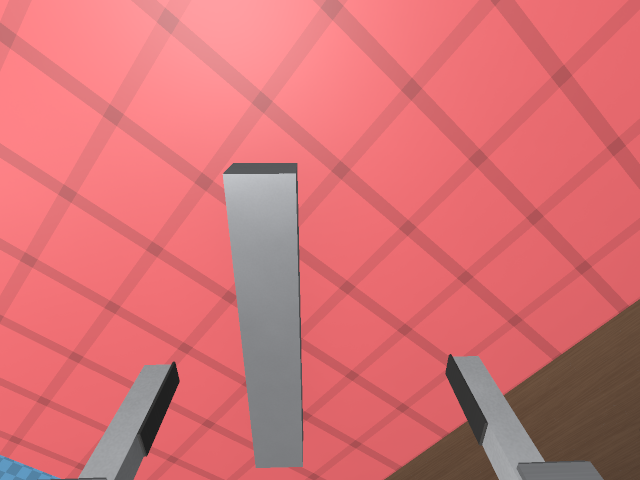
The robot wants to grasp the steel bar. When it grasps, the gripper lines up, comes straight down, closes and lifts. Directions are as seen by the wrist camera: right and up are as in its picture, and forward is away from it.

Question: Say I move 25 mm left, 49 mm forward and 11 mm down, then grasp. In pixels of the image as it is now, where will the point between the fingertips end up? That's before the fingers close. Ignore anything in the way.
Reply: (269, 354)

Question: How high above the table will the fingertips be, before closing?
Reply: 26 mm

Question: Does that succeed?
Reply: No.
